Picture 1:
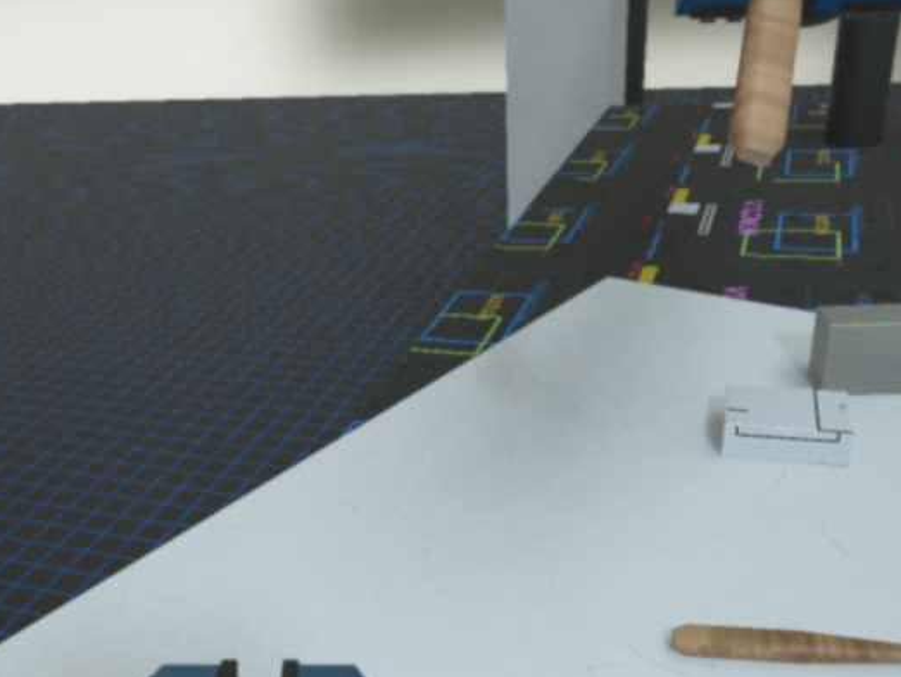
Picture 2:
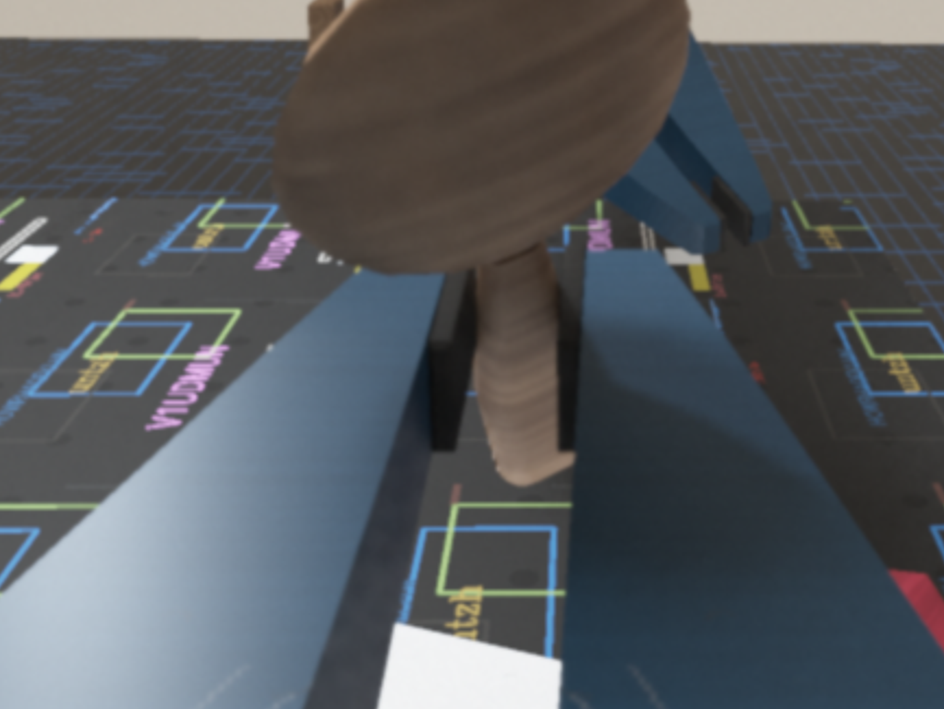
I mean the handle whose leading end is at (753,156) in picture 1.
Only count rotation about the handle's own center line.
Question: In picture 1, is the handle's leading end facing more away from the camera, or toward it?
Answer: toward
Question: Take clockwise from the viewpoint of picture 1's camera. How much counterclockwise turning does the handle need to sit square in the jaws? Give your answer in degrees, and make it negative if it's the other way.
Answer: 26
